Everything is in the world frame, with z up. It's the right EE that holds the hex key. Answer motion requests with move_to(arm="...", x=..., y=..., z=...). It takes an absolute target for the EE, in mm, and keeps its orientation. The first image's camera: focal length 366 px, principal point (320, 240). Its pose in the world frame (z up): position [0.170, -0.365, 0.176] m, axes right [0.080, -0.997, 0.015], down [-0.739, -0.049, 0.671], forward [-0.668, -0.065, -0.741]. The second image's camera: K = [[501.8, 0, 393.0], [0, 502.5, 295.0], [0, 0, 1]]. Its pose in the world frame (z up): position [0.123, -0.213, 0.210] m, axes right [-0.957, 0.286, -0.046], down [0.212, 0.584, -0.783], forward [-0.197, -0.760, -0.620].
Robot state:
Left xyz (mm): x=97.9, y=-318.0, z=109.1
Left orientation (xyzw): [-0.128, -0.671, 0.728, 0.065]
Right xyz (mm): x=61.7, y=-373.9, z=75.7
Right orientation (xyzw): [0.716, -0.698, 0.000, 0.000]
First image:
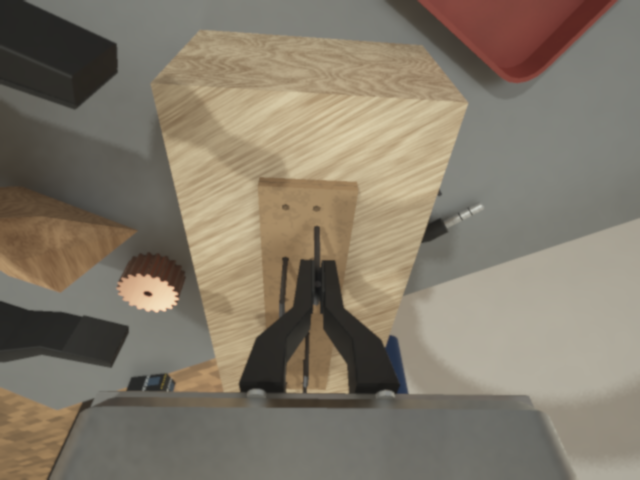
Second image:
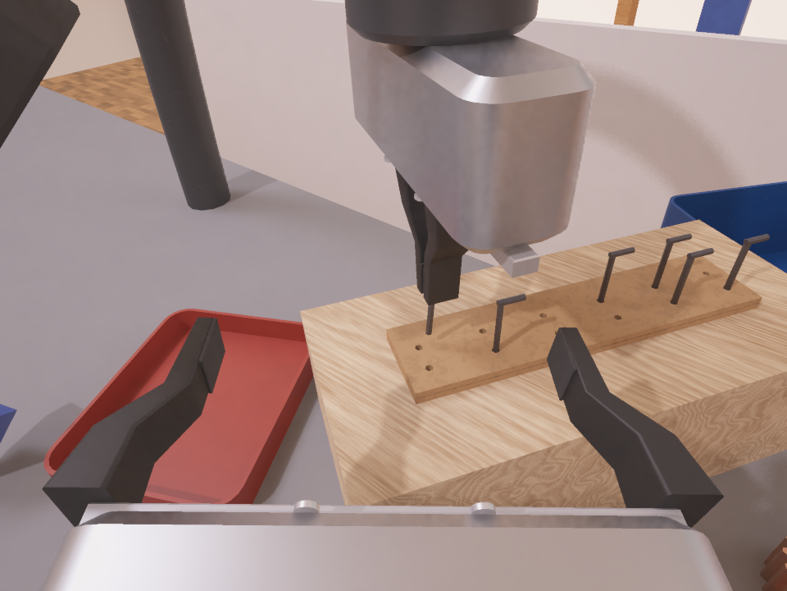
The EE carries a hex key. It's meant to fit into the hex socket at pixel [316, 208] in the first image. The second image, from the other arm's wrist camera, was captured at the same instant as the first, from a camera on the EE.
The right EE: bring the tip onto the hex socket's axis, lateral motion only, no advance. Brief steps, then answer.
Now at x=61.7, y=-373.9, z=75.7
Move by x=5.0, y=0.4, z=0.0
x: 61.7 + 5.0 = 66.7
y: -373.9 + 0.4 = -373.5
z: 75.7 + 0.0 = 75.7
Answer: move_to(arm="right", x=66.7, y=-373.5, z=75.7)
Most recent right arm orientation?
[0.716, -0.698, 0.000, 0.000]
